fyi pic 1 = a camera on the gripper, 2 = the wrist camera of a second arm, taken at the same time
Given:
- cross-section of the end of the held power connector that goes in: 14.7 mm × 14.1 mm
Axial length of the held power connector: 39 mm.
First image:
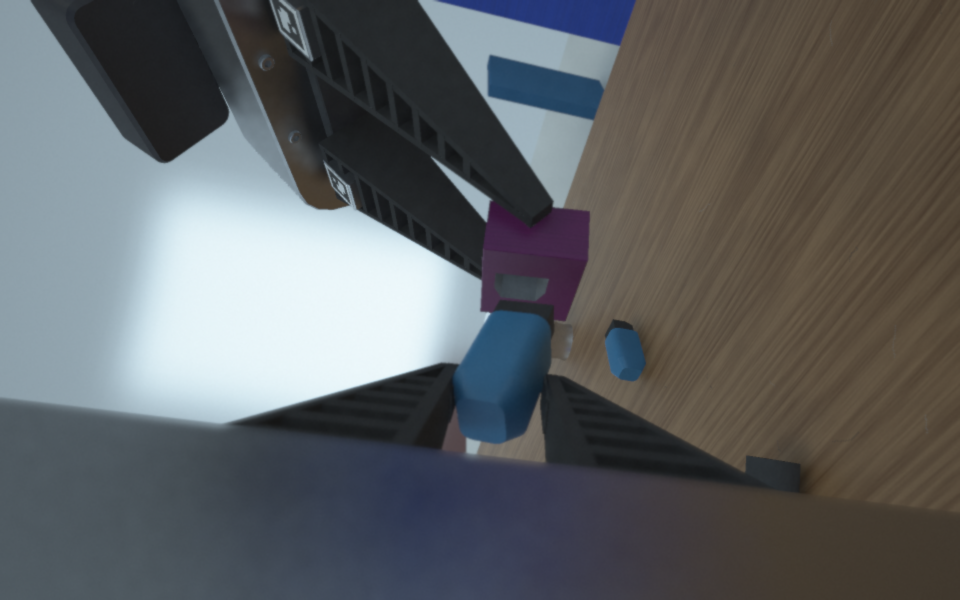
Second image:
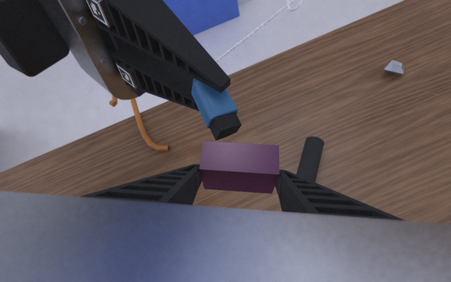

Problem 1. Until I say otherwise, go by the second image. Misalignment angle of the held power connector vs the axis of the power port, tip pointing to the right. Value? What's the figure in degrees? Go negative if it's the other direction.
29
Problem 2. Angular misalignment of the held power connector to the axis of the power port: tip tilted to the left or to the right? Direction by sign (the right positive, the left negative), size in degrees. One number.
29
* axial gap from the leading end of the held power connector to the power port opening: 14.5 mm
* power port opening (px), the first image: [519, 287]
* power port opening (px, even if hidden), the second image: [239, 153]
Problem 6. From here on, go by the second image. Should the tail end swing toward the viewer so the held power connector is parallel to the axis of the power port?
no
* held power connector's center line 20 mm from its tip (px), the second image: [214, 103]
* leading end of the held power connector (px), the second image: [228, 132]
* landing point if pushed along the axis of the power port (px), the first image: [531, 277]
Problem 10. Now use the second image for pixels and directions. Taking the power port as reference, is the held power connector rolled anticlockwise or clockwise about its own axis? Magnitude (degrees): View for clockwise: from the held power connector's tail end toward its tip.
anticlockwise, 13°
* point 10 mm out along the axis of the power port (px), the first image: [516, 318]
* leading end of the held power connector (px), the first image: [527, 324]
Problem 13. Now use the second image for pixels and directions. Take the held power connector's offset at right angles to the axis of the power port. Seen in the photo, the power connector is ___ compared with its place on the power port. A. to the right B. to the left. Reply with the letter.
B
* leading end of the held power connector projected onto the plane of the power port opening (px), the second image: [227, 154]
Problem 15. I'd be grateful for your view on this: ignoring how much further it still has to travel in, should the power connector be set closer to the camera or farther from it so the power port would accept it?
closer
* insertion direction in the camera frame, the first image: [0.12, -0.89, 0.45]
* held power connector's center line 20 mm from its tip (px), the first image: [506, 368]
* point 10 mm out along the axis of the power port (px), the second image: [240, 137]
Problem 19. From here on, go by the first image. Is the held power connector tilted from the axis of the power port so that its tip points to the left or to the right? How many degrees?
right, 12°
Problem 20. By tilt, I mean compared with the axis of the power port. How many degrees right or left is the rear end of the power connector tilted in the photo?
12° left.
